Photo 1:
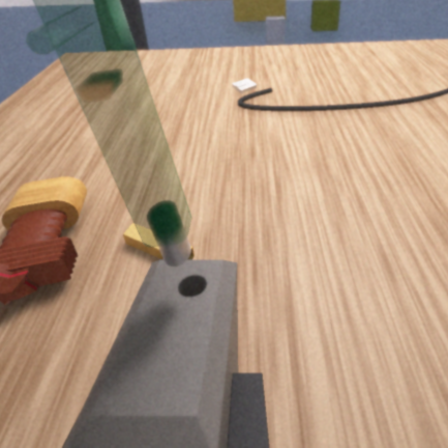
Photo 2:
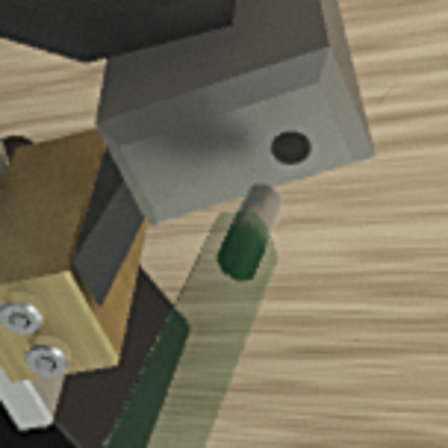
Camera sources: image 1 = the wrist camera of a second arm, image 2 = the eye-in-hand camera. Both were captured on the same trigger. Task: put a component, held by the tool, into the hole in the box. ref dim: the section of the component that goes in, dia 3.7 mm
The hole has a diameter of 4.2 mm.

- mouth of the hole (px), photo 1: (192, 285)
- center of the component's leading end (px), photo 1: (177, 253)
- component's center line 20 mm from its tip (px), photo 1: (132, 137)
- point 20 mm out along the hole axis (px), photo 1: (188, 156)
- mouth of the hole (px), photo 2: (290, 148)
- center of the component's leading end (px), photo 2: (264, 199)
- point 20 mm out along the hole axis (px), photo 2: (310, 316)
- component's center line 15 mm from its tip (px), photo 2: (208, 326)
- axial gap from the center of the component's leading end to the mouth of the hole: 7.1 mm
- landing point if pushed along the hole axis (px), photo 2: (260, 147)
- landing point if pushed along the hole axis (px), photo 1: (179, 301)
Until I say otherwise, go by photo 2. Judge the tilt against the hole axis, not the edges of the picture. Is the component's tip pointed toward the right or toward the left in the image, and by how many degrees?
Toward the right, 21°
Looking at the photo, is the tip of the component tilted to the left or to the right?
To the right.
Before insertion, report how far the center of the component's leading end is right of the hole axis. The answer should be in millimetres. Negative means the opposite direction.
-3.1
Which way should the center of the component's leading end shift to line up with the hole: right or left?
right
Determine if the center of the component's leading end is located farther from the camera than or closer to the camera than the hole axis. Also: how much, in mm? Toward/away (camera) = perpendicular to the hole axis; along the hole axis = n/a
0.4 mm closer
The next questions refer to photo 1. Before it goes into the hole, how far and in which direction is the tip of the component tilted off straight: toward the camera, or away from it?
17° away from the camera
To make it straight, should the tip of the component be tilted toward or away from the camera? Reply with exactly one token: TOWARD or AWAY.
TOWARD
